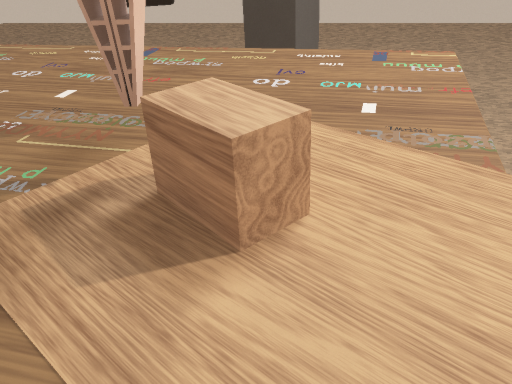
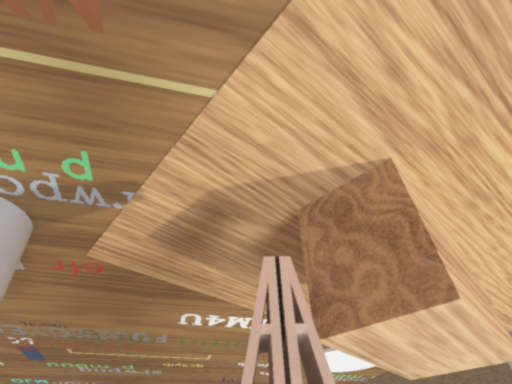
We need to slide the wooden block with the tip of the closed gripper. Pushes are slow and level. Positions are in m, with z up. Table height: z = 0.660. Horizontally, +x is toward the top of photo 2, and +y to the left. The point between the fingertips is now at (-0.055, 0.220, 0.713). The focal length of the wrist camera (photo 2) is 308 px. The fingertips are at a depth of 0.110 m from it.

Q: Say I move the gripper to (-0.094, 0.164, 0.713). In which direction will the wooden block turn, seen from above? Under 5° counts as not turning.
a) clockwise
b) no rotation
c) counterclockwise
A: b

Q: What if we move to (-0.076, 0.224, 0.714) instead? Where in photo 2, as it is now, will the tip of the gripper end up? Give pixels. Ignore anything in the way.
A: (264, 295)

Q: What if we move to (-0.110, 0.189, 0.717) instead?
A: (334, 330)

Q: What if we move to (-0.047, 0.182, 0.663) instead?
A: (353, 157)
